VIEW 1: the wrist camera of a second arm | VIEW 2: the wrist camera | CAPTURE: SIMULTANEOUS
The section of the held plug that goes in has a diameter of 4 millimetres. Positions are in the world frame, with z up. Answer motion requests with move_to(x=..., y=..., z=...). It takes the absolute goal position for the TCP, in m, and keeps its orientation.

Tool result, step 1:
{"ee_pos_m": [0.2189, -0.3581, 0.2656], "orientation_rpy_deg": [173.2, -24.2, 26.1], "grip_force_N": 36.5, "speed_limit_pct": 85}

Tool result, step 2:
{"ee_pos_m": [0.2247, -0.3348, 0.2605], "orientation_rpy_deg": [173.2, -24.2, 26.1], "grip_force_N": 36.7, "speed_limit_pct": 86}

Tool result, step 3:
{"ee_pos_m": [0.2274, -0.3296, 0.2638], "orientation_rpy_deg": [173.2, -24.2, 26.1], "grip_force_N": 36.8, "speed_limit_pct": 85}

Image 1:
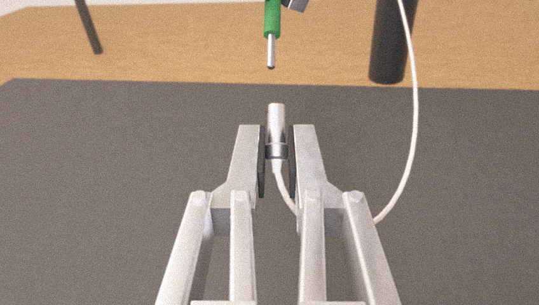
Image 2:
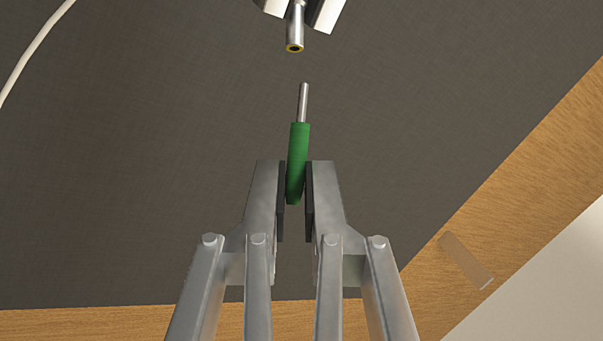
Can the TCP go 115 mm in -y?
move_to(x=0.2274, y=-0.4446, z=0.2638)

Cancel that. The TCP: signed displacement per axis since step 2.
[0.0027, 0.0052, 0.0033]

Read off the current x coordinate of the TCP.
0.2274 m
